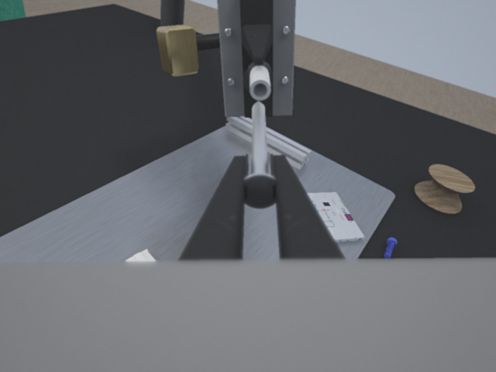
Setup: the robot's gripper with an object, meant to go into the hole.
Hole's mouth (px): [260, 90]
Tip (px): [258, 101]
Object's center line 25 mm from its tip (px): [258, 124]
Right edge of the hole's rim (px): [267, 89]
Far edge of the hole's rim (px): [260, 97]
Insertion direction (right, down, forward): [0.01, -0.57, 0.82]
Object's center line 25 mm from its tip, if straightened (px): [259, 123]
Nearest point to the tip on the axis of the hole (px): [261, 102]
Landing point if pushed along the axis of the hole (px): [257, 90]
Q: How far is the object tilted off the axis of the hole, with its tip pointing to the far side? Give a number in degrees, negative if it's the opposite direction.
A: 0
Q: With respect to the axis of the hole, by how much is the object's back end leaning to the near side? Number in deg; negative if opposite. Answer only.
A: 0
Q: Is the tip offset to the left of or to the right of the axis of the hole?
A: Left
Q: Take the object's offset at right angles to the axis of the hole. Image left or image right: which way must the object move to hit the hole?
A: Image right
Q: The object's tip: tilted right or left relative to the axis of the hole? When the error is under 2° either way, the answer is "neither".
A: neither
